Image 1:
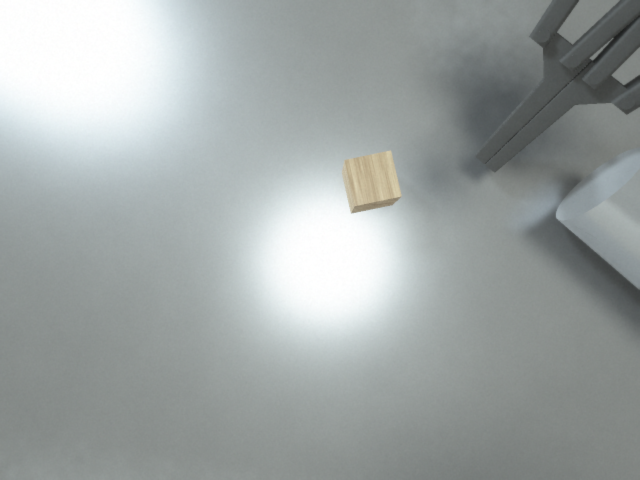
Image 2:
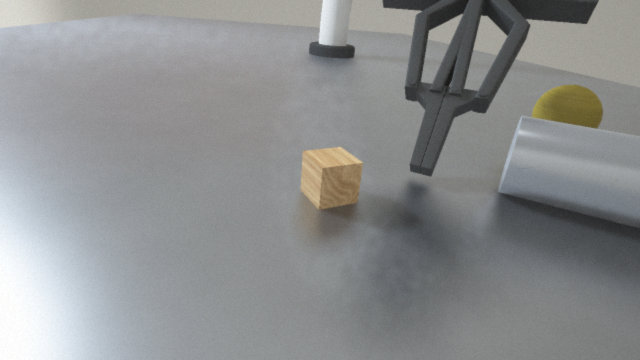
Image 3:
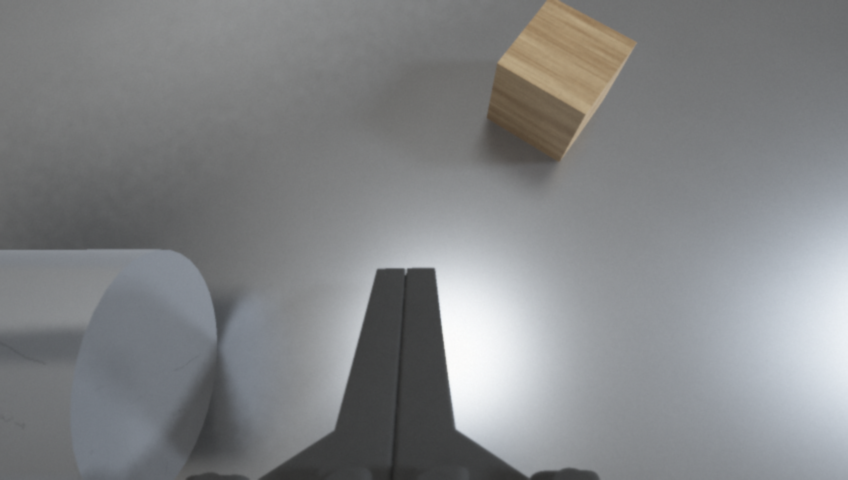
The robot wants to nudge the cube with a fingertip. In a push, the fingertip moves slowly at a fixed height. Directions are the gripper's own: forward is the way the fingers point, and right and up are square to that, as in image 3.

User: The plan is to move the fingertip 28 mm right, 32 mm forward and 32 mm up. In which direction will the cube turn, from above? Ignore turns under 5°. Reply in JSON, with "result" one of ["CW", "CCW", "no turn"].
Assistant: {"result": "CW"}

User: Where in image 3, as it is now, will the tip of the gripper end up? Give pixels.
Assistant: (525, 98)
